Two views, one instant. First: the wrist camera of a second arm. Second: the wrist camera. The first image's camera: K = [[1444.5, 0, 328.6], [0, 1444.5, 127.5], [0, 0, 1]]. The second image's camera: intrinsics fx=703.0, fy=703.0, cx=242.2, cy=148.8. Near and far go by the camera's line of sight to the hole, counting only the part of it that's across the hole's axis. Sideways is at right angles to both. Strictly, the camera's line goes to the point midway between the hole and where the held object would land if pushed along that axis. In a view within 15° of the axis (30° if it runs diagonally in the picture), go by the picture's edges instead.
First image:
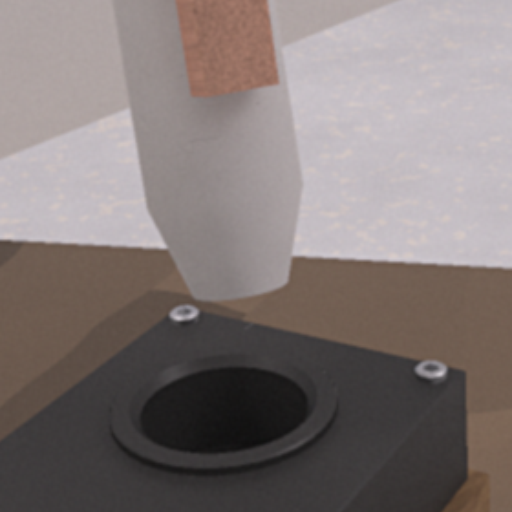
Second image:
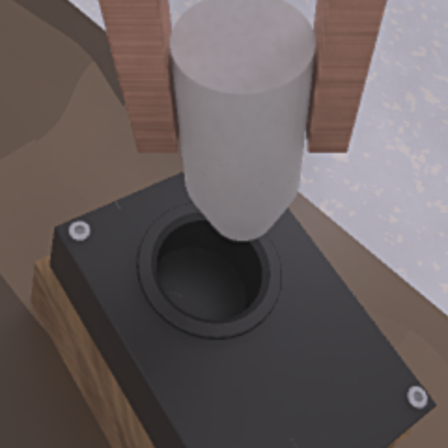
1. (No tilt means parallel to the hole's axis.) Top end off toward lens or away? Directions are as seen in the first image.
away
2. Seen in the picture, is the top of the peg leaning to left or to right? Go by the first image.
left
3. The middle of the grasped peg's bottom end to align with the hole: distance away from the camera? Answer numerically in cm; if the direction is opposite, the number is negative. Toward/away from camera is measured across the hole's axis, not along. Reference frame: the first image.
+0.10
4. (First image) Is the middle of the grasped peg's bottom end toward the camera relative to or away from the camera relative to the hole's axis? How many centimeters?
0.10 cm toward
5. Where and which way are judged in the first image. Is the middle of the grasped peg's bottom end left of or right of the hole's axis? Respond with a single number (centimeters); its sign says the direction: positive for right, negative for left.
+0.54
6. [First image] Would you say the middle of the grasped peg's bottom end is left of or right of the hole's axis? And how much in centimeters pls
0.54 cm right
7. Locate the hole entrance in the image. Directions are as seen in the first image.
(223, 401)
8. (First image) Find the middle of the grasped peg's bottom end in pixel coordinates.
(240, 288)
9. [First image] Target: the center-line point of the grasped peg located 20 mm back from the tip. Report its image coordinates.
(224, 189)
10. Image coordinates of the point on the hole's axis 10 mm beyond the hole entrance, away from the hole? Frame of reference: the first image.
(219, 358)
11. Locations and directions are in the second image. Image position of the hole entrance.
(212, 265)
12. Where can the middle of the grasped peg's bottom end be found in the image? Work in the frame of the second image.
(242, 212)
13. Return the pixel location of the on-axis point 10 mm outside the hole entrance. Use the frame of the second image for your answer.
(219, 250)
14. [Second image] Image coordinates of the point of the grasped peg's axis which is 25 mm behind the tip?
(242, 161)
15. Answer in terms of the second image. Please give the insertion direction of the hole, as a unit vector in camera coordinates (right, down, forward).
[-0.27, 0.57, 0.77]
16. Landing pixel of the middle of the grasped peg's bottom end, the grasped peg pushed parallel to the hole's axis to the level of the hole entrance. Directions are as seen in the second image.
(220, 252)
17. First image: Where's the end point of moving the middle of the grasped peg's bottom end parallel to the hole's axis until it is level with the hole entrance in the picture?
(250, 400)
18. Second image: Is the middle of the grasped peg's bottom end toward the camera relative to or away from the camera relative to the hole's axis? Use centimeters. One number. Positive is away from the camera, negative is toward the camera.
+0.55
